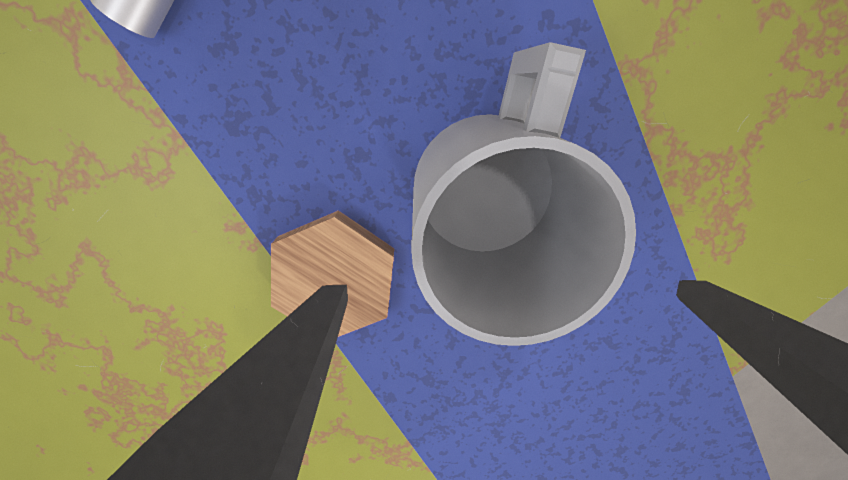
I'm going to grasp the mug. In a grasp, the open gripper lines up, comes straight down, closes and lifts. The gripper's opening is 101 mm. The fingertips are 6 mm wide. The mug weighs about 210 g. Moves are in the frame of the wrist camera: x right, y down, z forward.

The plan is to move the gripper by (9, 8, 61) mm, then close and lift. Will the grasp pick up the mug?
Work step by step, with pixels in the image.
Open fingertips: (391, 292) and (616, 289)
Their height above the table: 52 mm
Way in: clear.
The fingers overlap it by 37 mm from their tips.
They meet a corner or a slope.
That's too steep for friction to hold.
Answer: No.

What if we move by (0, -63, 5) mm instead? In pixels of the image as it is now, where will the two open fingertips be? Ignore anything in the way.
(350, 88) and (668, 86)

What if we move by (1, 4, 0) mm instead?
(351, 303) and (681, 299)

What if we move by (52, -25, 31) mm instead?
(500, 215) and (766, 212)

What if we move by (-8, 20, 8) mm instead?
(328, 351) and (639, 346)

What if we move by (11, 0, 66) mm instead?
(397, 274) and (617, 271)

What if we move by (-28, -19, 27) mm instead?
(285, 232) and (559, 229)

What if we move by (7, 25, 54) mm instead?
(385, 335) and (619, 332)
